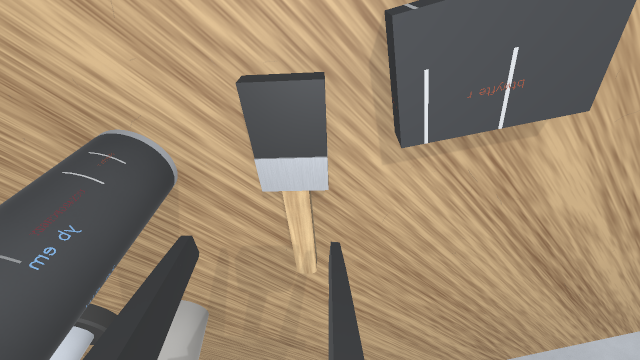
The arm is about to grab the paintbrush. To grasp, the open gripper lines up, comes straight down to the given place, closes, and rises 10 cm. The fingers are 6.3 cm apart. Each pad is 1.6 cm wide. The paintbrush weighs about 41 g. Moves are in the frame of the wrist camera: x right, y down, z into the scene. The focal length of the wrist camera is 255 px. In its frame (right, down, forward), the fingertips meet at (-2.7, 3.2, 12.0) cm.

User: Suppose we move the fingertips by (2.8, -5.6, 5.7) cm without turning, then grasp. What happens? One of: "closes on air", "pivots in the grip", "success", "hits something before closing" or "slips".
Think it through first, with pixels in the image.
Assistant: Open fingertips: (275, 141) and (366, 146)
Their height above the table: -1.4 cm
Way in: a finger hits the paintbrush at (269, 172).
Answer: hits something before closing

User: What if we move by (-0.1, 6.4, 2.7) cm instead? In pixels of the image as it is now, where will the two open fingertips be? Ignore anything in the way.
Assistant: (217, 343) and (326, 348)

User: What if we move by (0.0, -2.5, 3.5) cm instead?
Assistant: (224, 188) and (328, 193)

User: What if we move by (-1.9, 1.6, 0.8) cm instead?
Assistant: (166, 271) and (292, 276)

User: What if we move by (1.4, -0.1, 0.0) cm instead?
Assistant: (225, 242) and (359, 248)

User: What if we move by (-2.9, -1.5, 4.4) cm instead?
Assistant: (183, 203) and (281, 208)

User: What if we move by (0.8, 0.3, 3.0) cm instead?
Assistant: (234, 236) and (342, 241)

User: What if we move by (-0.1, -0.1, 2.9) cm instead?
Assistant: (218, 229) and (326, 234)
